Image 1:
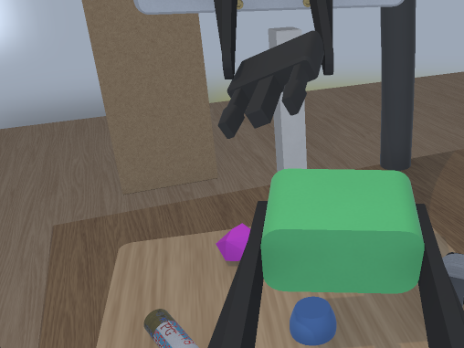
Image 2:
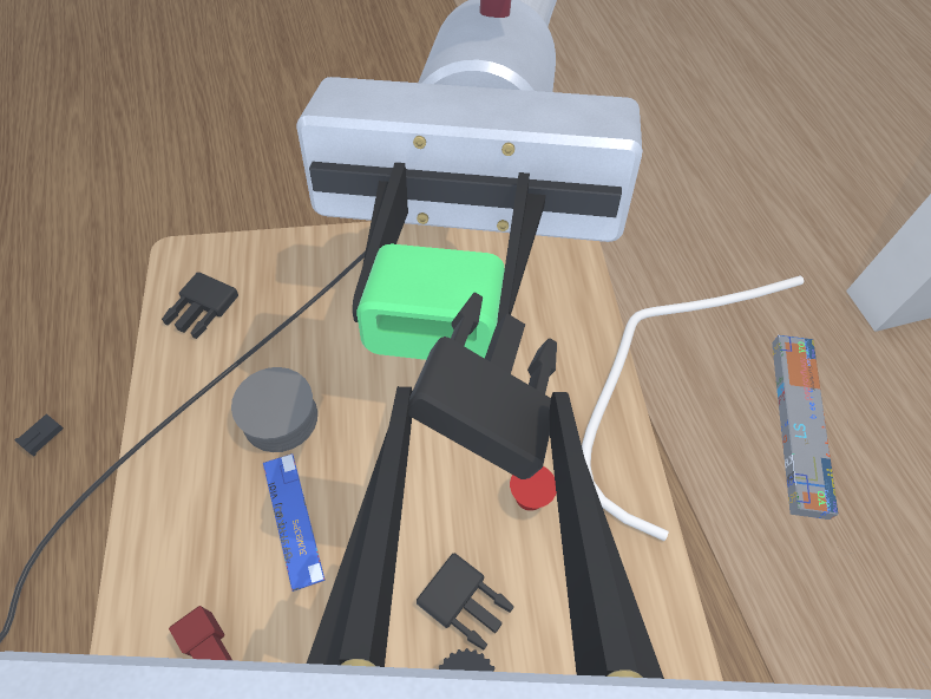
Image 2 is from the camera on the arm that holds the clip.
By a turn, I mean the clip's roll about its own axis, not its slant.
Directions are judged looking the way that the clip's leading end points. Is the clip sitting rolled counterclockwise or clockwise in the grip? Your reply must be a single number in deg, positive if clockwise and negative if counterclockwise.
27

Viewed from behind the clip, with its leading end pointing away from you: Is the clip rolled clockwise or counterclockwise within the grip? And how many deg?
Clockwise, 27 degrees

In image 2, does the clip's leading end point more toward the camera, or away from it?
Away

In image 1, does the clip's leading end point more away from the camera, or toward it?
Toward

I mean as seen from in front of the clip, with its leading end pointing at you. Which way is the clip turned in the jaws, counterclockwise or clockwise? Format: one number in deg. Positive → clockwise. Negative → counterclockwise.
-27

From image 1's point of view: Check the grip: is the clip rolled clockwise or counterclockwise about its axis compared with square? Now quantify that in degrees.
Counterclockwise, 27 degrees
